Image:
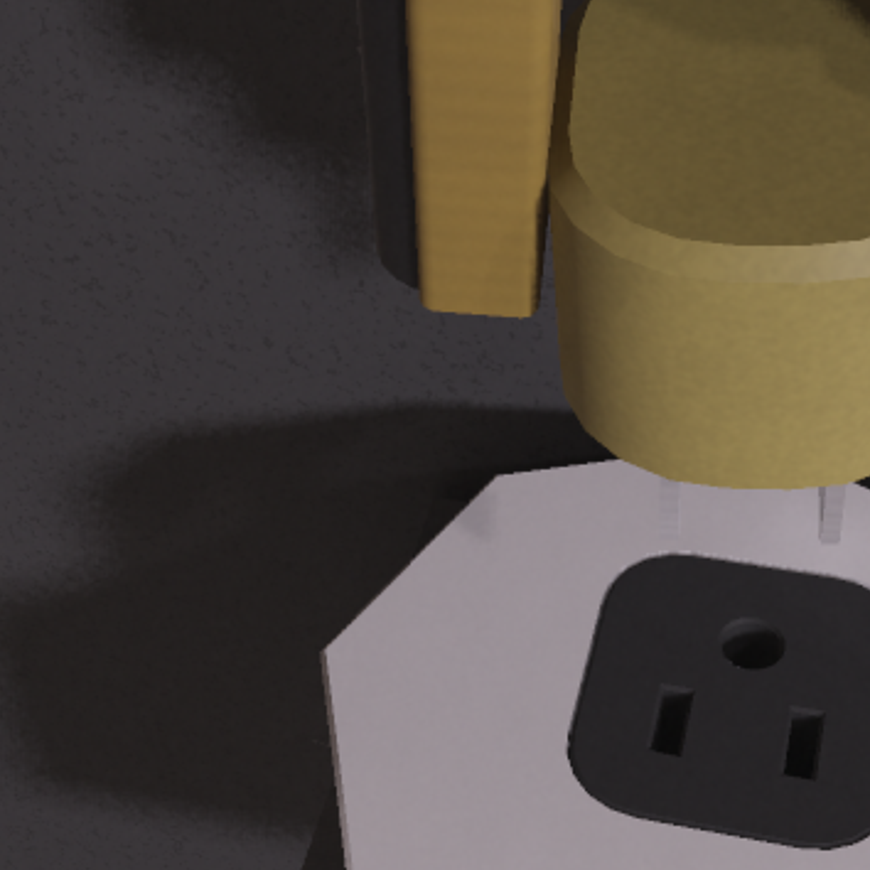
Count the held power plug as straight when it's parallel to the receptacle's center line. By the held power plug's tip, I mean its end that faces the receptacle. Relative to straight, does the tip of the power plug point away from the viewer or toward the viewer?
away

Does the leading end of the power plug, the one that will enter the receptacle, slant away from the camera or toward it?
away

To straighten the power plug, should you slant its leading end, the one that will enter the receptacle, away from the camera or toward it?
toward

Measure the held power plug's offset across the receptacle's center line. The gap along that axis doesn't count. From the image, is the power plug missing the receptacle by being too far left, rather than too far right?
Yes

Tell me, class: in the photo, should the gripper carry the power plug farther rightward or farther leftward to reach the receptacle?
It should carry it farther rightward.

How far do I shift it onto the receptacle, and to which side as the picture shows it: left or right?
1.7 mm to the right

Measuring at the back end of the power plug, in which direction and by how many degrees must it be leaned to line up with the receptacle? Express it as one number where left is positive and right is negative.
-2°

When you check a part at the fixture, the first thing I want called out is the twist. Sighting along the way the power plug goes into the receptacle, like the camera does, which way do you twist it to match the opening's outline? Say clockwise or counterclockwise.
clockwise

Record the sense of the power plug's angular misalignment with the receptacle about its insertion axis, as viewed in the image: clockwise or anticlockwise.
anticlockwise

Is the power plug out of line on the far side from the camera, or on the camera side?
On the camera side, 3.7 mm.

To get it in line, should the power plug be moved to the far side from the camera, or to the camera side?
To the far side from the camera, 3.7 mm.

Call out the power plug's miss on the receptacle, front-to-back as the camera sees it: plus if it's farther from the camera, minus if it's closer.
-3.7 mm
